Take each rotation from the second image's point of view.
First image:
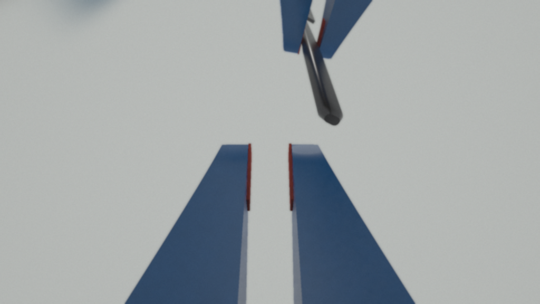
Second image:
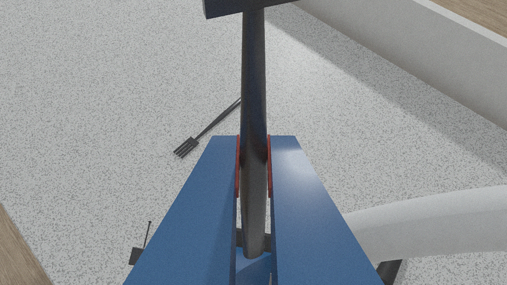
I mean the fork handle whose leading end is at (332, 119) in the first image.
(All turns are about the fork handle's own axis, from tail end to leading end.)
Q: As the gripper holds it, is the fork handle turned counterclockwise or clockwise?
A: Counterclockwise

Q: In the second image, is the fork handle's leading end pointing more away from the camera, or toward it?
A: Away
